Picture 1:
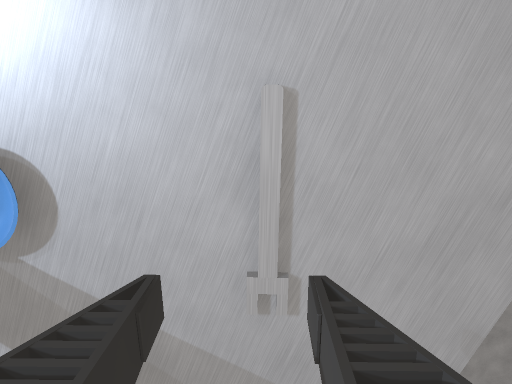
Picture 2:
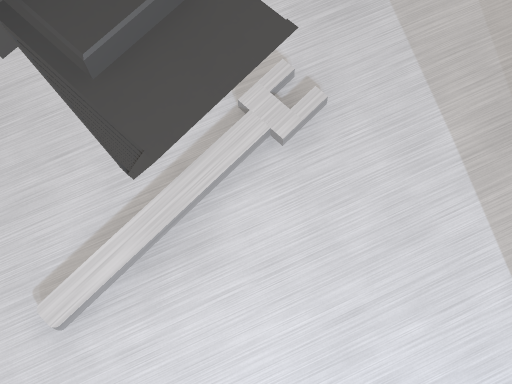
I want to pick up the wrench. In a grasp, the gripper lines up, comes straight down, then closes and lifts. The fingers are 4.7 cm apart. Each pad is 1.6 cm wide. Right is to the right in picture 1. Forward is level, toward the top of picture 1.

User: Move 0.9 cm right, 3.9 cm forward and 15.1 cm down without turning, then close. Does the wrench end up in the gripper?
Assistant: Yes

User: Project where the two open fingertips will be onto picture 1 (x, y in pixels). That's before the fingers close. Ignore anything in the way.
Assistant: (230, 121) and (299, 120)

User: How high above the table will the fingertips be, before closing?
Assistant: 0.6 cm
